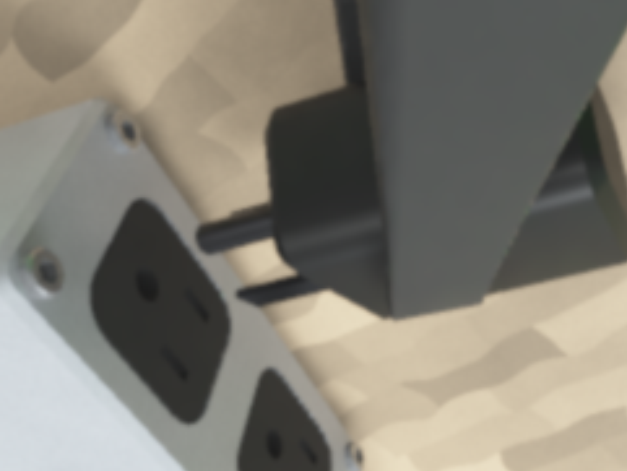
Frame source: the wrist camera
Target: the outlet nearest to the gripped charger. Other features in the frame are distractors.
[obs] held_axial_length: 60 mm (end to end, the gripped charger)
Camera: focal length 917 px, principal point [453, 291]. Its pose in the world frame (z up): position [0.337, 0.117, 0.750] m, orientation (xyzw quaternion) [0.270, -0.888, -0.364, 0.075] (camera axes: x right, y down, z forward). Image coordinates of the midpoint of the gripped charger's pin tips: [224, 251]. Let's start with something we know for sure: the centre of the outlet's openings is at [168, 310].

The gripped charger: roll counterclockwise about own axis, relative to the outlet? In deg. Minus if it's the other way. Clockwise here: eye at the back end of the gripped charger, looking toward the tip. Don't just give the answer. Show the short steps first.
Across its tip, its midline runs from [221, 208] to [227, 296]
Matched to the outlet, that would run from [234, 222] to [213, 283]
So it's rolled about 31° counterclockwise
So: 31
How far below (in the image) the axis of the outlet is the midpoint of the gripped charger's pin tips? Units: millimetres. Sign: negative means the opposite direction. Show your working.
Tip at [224, 251], outlet at [168, 310]
Gap along the axis ≈ 11.5 mm
Pushed straight in, it lands at [160, 268]
Its miss has a component of 43.5 px up in the image
Scale that way ≈ 6.48 px/mm
Offset = 43.5 / 6.48 = 6.7 mm
So: -6.7
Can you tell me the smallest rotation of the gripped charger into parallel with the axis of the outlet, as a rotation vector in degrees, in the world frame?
[-1, 1, 0]
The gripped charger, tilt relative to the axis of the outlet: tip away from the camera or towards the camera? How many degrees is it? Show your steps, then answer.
Tip at [224, 251]
50 mm back along its center line: [542, 166]
If it were straight, that would be at [542, 170]
The difference has a component of 1.0 px away from the camera
At about 1.21 px/mm, that's 1.0 / 1.21 = 0.8 mm
Its back end leans asin(0.8 / 50) = 1° that way, so its tip points towards the camera
So: Towards, 1 degree
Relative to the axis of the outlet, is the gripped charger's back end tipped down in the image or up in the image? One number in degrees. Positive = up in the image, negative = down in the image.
1
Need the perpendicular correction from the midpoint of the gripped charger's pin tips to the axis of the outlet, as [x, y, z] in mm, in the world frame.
[-3.9, 3.0, 4.7]
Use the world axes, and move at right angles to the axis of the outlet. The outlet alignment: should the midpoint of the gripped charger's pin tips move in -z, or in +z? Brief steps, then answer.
Move down in the image ≈ 6.7 mm, along [-0.64, 0.49, 0.59]
Move away from the camera ≈ -0.9 mm, along [-0.47, 0.36, -0.80]
z: 6.7 × 0.59 + -0.9 × -0.8 = 4.7 mm
So: +z
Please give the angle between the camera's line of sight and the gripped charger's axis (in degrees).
62 degrees
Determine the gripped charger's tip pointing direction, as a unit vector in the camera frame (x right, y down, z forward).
[-0.94, 0.22, 0.27]
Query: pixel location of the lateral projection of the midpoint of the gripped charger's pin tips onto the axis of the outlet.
[233, 295]
